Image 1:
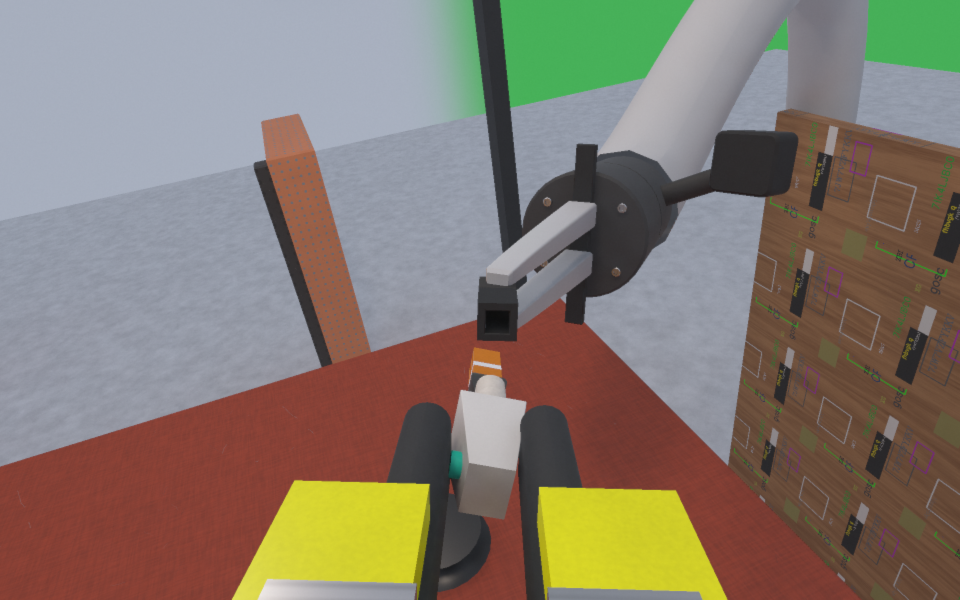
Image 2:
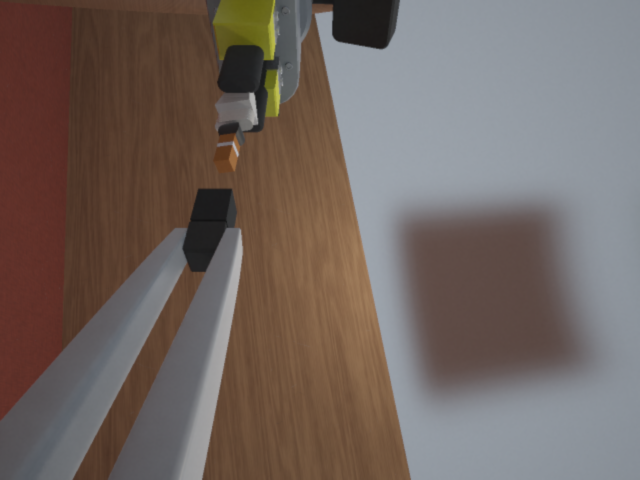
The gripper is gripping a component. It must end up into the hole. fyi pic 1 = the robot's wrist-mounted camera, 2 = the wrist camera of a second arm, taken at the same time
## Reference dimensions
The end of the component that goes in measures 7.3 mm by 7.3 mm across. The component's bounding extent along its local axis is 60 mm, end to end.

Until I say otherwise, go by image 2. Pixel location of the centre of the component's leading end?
(223, 166)

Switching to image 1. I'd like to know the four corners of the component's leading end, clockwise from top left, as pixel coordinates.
(474, 346), (499, 351), (494, 375), (469, 370)

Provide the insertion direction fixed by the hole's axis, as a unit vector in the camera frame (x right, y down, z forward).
[0.02, -0.32, 0.95]

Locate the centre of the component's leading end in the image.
(484, 361)

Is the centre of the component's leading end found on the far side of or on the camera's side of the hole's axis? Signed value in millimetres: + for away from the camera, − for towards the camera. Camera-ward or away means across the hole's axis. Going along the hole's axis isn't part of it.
2

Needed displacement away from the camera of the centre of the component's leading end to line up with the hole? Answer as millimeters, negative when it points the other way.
-2

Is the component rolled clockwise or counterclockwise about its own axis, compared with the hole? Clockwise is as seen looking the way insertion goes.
clockwise

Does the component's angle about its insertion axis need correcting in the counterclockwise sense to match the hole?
Yes.

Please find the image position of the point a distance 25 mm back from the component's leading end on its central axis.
(485, 402)

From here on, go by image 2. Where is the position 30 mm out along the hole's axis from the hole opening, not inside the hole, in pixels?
(228, 152)

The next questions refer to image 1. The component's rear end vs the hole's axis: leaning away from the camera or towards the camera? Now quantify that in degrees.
1.4° towards

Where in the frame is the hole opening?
(497, 322)

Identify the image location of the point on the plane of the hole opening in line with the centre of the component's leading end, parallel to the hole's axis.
(485, 328)

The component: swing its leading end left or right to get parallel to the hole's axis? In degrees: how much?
1.2° right

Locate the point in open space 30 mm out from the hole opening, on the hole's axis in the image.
(498, 361)

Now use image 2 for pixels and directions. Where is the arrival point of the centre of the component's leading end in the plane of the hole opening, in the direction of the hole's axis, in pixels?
(214, 207)

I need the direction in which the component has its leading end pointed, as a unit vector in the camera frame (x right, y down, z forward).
[-0.03, 0.77, -0.64]

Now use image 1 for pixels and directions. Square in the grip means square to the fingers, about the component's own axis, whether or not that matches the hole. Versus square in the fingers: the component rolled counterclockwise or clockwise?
clockwise

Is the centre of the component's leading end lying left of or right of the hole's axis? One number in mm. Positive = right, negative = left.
-4

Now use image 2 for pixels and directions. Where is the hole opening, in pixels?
(218, 200)

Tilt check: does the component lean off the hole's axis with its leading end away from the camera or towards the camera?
away

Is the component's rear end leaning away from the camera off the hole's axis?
no

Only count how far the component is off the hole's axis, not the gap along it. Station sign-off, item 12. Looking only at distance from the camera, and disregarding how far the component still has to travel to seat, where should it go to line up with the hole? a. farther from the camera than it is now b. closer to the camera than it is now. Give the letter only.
b

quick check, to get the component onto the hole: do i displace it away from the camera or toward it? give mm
toward the camera, 4 mm

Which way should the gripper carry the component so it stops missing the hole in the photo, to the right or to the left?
It should carry it to the right.
